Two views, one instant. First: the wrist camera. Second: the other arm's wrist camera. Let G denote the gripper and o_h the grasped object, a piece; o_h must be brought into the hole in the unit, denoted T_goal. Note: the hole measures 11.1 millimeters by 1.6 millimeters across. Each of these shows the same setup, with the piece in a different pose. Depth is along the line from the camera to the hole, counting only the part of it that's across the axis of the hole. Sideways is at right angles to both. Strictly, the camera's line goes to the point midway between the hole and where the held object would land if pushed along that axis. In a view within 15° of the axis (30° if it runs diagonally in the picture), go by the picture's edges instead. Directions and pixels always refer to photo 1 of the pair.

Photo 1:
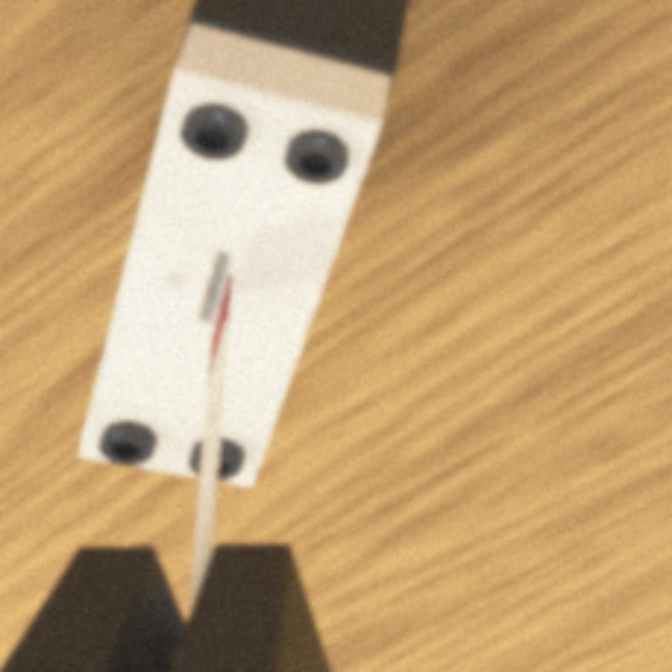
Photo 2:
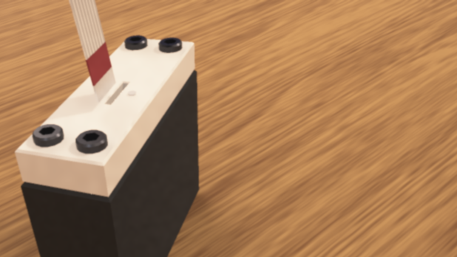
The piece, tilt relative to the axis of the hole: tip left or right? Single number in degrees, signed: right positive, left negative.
-7.7

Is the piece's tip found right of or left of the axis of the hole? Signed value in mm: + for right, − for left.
1

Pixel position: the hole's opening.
(214, 288)

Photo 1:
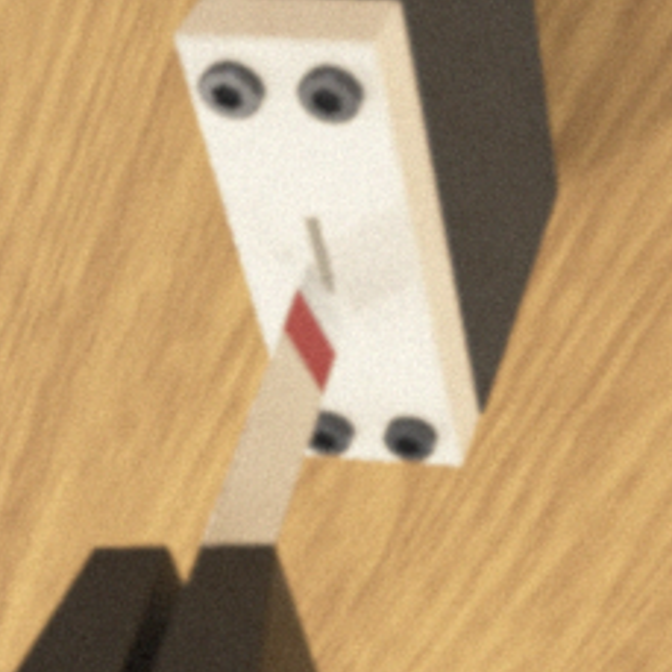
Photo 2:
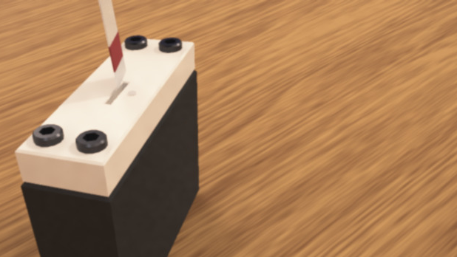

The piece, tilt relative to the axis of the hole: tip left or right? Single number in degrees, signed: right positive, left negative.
-5.3

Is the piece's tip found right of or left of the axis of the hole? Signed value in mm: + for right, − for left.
2

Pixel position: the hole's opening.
(320, 257)

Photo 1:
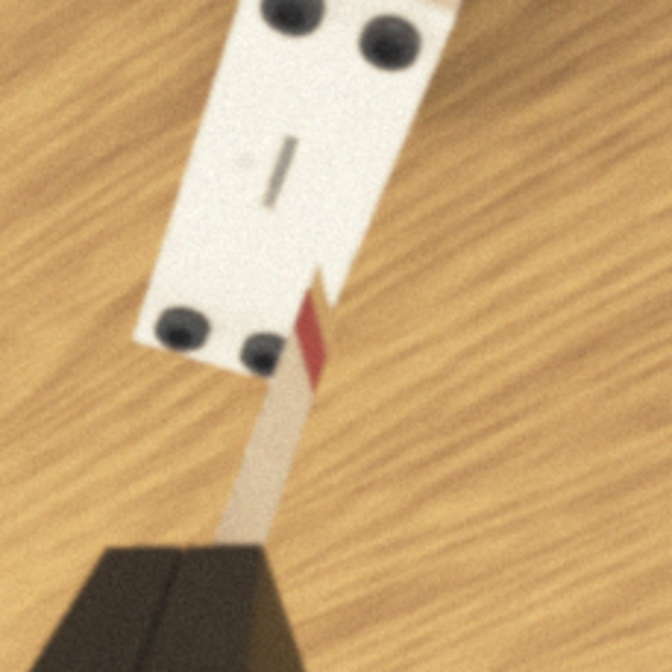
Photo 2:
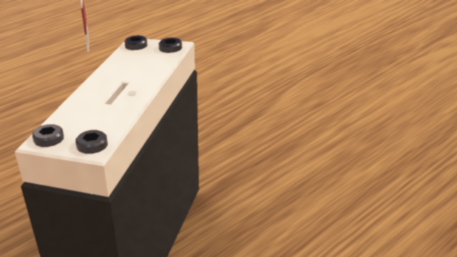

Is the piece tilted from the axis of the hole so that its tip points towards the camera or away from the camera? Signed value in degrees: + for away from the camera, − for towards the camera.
0.1

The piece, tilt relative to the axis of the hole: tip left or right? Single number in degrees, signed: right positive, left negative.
0.0

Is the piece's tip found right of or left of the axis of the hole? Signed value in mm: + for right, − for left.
9

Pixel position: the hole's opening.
(279, 174)
